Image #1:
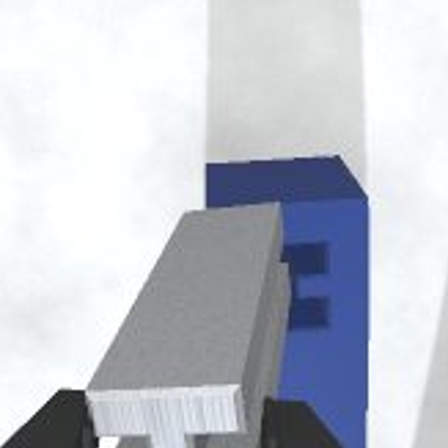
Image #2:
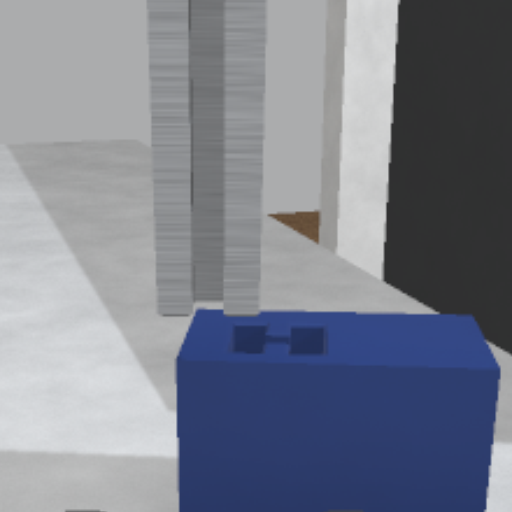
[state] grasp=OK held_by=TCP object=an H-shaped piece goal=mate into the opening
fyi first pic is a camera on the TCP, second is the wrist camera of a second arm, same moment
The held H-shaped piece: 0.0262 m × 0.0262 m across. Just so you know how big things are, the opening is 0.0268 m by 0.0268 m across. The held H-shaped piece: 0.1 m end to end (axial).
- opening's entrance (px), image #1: [282, 289]
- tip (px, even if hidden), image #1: [238, 251]
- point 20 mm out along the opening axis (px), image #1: [288, 315]
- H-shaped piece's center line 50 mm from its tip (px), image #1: [213, 330]
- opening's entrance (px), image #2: [277, 337]
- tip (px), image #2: [209, 297]
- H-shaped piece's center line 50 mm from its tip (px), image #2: [208, 110]
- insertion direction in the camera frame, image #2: [0.01, 0.94, 0.35]
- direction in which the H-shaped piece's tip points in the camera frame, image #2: [0.00, 0.87, 0.49]
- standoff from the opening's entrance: 15.1 mm
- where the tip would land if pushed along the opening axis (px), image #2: [209, 350]
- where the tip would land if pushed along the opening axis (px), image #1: [236, 234]

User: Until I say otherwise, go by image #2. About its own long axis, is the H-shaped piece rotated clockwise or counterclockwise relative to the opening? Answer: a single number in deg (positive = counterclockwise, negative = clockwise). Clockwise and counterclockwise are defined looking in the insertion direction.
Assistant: +5

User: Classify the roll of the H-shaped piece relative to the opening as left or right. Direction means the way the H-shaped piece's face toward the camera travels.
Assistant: right

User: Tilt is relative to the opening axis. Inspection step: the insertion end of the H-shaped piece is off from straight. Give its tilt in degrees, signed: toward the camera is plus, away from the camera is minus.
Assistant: -9°

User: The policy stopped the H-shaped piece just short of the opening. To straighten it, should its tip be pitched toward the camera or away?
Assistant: Its tip should be pitched toward the camera.

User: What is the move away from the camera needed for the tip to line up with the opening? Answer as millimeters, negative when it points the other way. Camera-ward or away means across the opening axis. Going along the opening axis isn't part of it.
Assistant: +11.5

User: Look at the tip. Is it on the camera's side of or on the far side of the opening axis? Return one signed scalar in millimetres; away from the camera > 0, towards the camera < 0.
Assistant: -11.5

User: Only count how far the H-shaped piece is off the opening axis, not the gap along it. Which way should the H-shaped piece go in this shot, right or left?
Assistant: It should go right.

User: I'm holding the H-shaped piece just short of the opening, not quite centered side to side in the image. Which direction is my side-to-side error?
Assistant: Leftward.

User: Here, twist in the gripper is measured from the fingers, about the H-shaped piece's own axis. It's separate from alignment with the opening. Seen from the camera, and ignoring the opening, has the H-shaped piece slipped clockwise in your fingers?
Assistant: No

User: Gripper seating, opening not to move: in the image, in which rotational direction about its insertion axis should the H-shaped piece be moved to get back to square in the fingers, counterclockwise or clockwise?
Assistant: Clockwise
